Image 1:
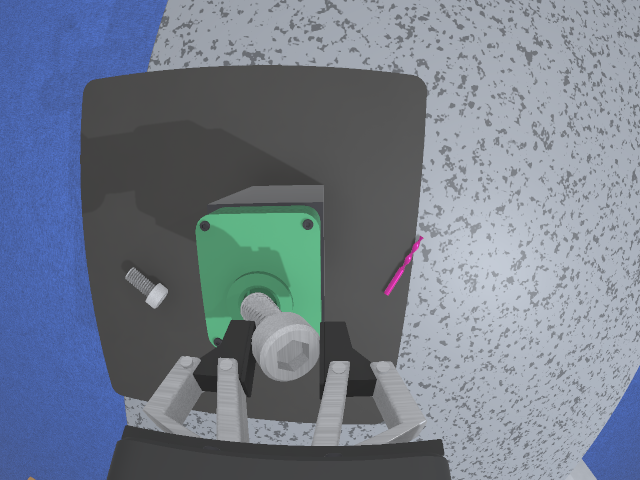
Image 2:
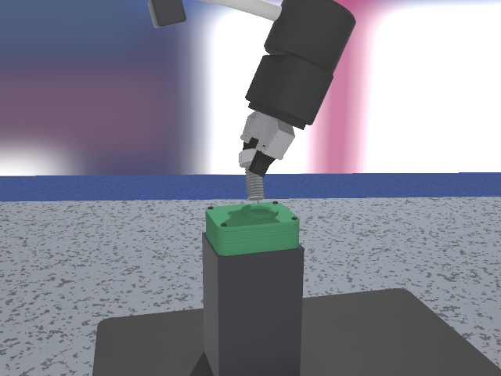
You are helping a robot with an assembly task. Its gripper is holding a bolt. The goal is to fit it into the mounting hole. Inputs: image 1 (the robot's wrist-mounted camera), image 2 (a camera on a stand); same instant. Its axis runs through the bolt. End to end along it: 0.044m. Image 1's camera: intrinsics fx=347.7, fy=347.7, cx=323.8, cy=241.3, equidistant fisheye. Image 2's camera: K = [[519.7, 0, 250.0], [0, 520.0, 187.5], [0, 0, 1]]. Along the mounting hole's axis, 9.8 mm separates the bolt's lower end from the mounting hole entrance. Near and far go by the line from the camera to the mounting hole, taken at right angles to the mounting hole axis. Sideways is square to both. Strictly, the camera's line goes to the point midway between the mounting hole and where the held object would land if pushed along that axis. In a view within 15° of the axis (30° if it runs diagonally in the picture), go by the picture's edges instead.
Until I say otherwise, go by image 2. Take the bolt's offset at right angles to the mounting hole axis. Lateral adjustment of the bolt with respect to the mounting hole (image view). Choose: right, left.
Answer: Right
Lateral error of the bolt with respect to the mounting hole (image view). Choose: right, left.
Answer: Left
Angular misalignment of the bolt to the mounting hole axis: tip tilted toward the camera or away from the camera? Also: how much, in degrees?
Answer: Toward, 28 degrees
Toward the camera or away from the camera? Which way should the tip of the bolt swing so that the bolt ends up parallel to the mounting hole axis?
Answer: Away
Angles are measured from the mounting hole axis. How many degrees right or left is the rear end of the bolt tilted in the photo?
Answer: 6° left.
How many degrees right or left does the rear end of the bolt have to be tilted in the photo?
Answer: 6° right.
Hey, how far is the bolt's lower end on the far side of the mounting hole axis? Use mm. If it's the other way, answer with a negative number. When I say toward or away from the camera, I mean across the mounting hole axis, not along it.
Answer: -1
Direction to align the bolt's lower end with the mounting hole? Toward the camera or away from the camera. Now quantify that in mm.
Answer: Away, 1 mm
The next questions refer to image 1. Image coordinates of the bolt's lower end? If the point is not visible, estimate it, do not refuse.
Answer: (255, 307)
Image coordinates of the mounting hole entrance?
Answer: (259, 305)
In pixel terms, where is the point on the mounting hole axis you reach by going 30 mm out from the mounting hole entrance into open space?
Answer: (246, 334)
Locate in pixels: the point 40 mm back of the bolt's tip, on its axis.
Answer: (289, 350)
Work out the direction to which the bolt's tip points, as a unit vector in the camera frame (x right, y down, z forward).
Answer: [-0.47, -0.24, 0.85]
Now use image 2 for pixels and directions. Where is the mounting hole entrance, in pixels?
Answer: (259, 209)
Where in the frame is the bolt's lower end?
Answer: (256, 198)
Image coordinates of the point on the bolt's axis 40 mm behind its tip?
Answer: (252, 156)
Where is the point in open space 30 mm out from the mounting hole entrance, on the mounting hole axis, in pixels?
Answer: (260, 177)
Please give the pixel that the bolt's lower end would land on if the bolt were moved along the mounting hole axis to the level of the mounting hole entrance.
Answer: (255, 209)
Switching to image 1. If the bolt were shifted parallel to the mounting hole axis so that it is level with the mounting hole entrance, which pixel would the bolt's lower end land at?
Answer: (259, 299)
